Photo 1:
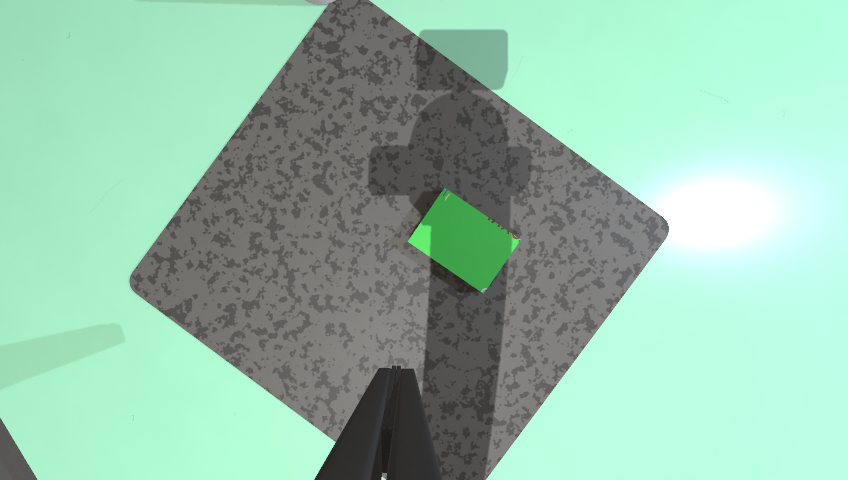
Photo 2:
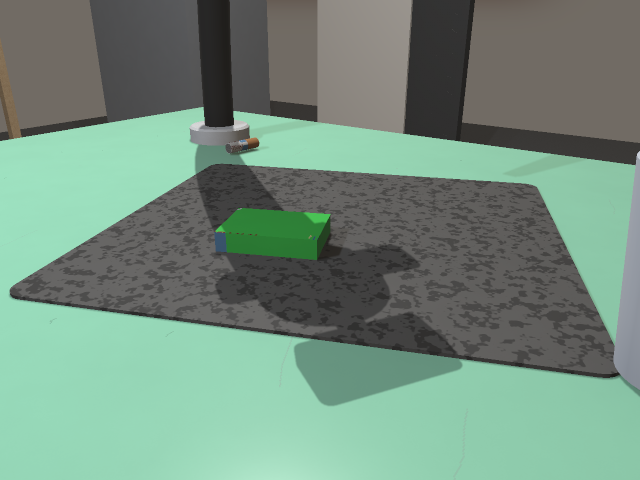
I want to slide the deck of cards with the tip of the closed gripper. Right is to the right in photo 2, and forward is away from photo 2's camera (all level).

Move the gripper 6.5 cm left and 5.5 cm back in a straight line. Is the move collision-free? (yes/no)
yes
